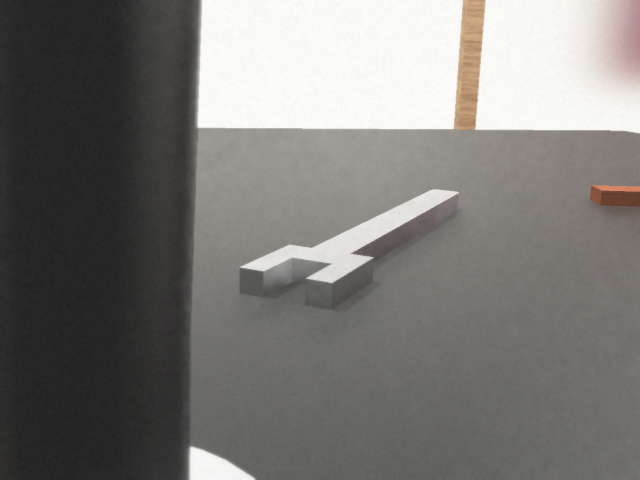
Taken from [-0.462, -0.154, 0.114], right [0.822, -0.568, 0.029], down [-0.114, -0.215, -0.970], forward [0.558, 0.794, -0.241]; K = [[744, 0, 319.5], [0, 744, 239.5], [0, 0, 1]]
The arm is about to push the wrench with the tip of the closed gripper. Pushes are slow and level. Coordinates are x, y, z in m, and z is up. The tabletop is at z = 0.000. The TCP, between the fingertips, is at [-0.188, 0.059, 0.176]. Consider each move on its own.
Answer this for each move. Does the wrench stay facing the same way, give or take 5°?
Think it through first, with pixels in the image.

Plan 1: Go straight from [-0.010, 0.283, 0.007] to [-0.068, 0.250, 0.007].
Center of mass: [378, 236]
Path: [462, 189] to [439, 202]
Looking along the push, its line passes 0.001 m left of the center of mass.
That leaves almost no lever to turn it.
Answer: Yes

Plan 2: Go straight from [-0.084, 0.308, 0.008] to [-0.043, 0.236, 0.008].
Center of mass: [378, 236]
Path: [374, 190] to [475, 201]
Looking along the push, its line passes 0.140 m left of the center of mass.
Pushing on the left turns it clockwise.
Answer: No

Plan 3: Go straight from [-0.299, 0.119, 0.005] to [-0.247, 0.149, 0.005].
Center of mass: [378, 236]
Path: [264, 302] to [321, 270]
The line of the push goes through the center of mass.
That leaves almost no lever to turn it.
Answer: Yes
